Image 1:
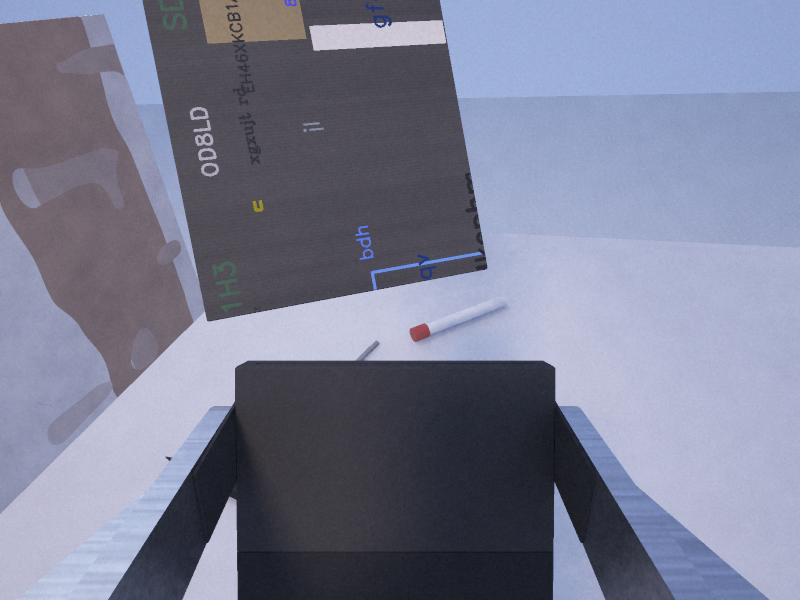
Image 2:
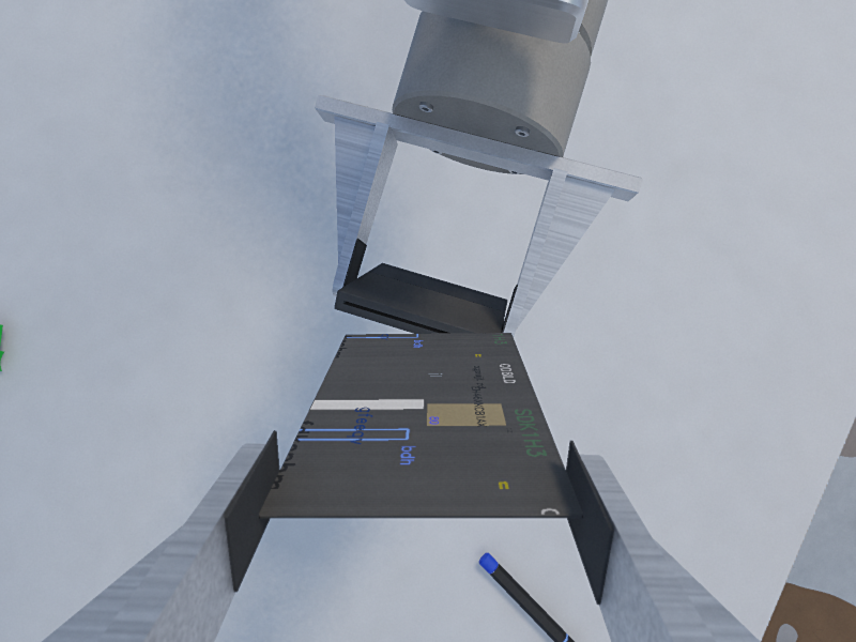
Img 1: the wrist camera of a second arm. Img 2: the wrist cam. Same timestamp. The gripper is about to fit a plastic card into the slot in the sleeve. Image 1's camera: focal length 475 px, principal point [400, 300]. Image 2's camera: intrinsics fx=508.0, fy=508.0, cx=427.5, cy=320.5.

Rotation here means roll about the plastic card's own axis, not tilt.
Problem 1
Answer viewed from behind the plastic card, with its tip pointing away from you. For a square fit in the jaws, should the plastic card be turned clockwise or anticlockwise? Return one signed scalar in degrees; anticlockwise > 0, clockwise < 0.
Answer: -2.4
